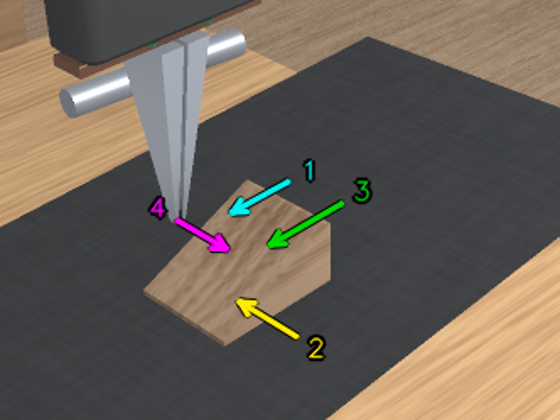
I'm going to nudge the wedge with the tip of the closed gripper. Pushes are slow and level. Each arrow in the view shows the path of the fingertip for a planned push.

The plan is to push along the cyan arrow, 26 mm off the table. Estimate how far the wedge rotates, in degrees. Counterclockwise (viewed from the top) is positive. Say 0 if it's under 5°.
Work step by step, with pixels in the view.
The push goes from (288, 181) to (232, 212).
In the view, it goes mostly left.
The center of mass is at (251, 259). Projected to the push's height, it's at (251, 236).
The push's line passes above the center of mass.
Pushing left, above the center of mass, turns it counterclockwise.
Answer: 21
